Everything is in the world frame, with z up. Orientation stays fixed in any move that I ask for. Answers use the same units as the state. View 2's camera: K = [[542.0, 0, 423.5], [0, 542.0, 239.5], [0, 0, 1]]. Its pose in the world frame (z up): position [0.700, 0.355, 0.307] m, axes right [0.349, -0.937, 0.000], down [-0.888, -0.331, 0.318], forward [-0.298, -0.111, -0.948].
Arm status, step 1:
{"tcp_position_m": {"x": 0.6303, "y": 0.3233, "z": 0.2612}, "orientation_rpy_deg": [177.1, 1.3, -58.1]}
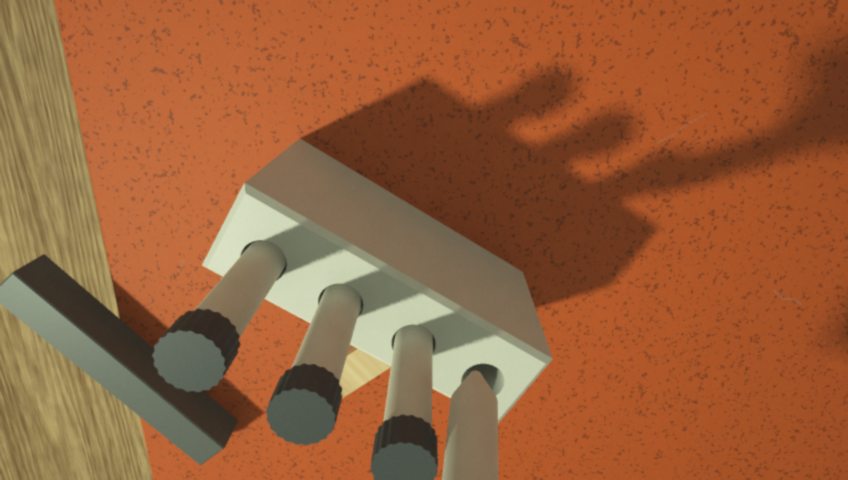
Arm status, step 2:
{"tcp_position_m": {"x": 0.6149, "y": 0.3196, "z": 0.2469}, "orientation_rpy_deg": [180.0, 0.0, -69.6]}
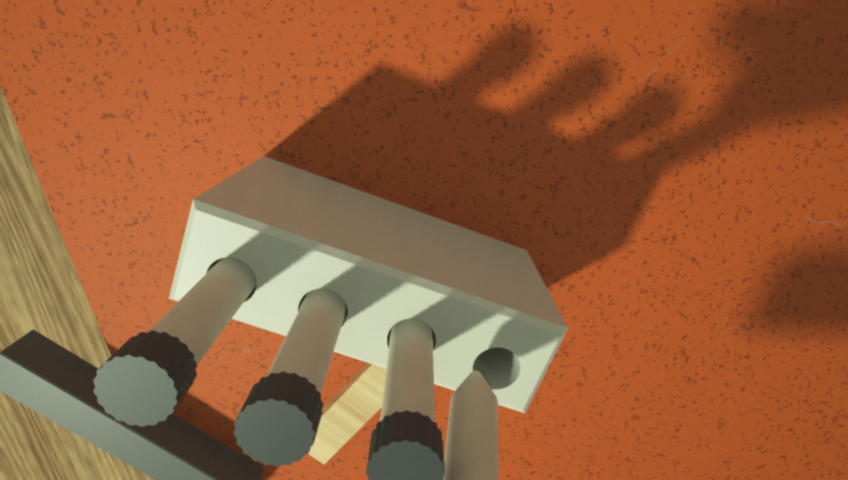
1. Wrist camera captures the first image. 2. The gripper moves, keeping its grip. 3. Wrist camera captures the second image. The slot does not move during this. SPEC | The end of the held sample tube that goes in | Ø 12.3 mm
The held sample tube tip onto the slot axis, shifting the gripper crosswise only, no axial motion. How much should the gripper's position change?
{"x": -0.0003, "y": -0.0075, "z": 0.0000}

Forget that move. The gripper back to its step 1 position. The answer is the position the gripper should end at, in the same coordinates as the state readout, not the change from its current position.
{"x": 0.6303, "y": 0.3233, "z": 0.2612}

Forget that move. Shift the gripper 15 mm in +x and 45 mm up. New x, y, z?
{"x": 0.6299, "y": 0.3196, "z": 0.2919}
